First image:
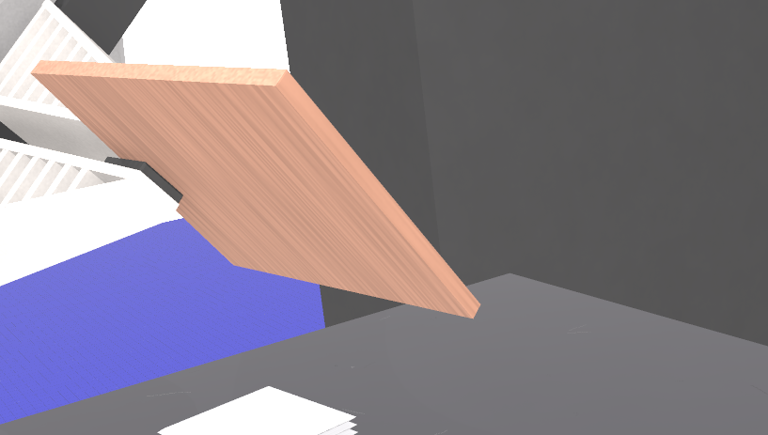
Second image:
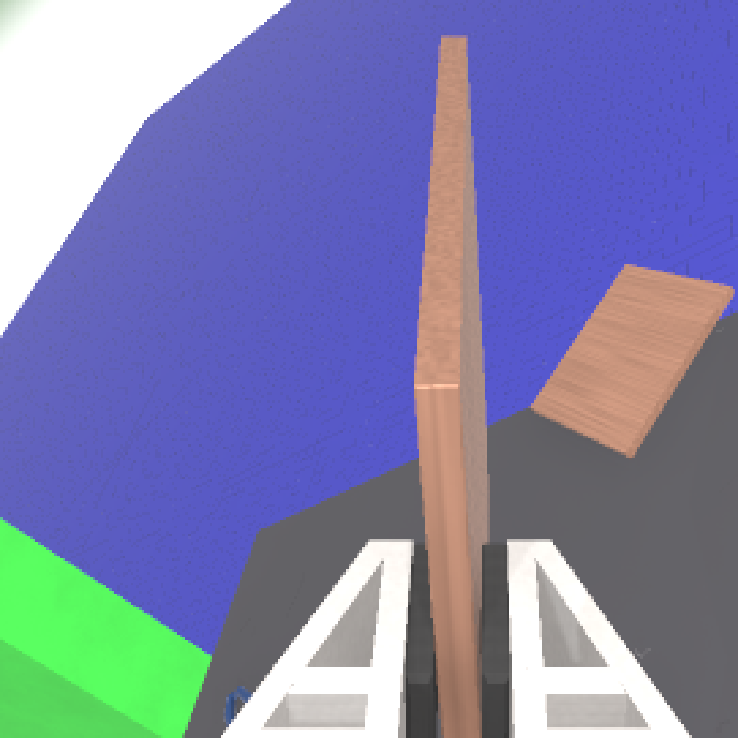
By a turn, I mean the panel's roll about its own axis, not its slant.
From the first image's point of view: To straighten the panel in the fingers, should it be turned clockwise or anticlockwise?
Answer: Anticlockwise
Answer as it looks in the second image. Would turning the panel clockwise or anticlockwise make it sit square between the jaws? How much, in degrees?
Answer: 3 deg clockwise
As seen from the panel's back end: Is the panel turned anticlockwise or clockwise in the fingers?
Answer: Anticlockwise
